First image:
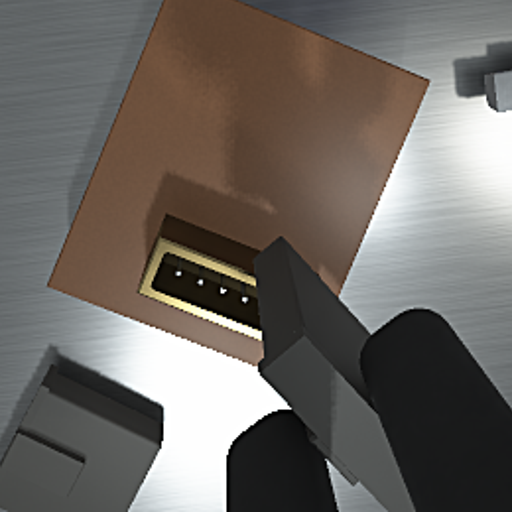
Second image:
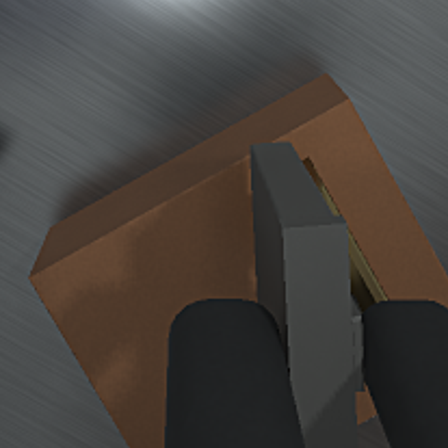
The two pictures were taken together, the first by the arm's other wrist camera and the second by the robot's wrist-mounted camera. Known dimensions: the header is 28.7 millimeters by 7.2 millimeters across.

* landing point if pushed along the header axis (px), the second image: [274, 228]
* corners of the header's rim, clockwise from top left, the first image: [165, 250], [317, 310], [302, 347], [149, 288]
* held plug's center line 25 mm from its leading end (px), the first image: [352, 413]

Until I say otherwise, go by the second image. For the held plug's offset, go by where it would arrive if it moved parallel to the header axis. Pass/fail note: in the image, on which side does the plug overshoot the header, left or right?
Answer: Left
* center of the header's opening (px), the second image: [342, 288]

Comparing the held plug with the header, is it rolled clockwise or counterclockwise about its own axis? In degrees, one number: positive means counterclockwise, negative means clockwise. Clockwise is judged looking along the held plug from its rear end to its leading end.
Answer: -26

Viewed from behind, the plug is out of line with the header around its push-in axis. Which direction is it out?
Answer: Clockwise

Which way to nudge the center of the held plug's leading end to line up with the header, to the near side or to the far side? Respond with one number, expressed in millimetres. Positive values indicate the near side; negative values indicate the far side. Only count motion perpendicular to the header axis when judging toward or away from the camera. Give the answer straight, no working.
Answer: -13.0
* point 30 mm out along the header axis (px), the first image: [240, 425]

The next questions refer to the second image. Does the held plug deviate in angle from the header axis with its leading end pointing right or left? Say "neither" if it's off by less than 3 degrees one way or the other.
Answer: neither

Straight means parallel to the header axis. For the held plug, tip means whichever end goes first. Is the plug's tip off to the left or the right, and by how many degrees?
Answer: The left, 2°
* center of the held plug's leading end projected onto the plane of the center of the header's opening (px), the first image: [318, 303]
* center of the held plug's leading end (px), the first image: [319, 305]
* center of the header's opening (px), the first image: [234, 299]
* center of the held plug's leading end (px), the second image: [274, 231]

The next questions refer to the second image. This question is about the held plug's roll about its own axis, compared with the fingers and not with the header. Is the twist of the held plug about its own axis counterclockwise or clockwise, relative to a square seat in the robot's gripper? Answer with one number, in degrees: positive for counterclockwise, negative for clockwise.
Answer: 4
